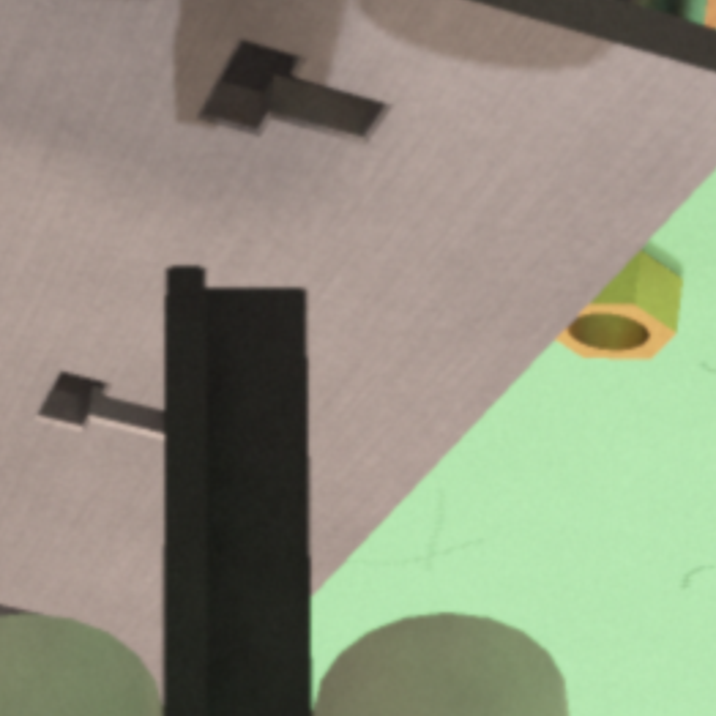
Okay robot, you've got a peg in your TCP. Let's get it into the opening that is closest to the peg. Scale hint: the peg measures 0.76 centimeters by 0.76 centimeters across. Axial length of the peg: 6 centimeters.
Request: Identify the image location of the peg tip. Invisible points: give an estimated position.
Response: (236, 297)
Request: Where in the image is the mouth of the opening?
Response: (298, 102)
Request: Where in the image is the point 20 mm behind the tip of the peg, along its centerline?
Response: (237, 633)
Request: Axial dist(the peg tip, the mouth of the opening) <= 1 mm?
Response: no
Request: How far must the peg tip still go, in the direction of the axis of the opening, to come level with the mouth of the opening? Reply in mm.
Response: 9.3 mm
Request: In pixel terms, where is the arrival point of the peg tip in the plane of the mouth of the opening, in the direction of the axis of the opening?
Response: (261, 144)
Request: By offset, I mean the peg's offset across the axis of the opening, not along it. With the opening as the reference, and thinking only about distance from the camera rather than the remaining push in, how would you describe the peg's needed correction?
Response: Closer to the camera
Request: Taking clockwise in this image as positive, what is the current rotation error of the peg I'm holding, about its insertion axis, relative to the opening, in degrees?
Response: -16°
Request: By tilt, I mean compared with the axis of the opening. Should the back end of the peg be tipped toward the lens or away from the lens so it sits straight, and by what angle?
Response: Away from the lens, 5°
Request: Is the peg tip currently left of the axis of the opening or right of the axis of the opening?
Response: left
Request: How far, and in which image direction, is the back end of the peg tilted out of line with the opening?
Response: 8° to the right
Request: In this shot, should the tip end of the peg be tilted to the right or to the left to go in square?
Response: It should be tilted to the right.
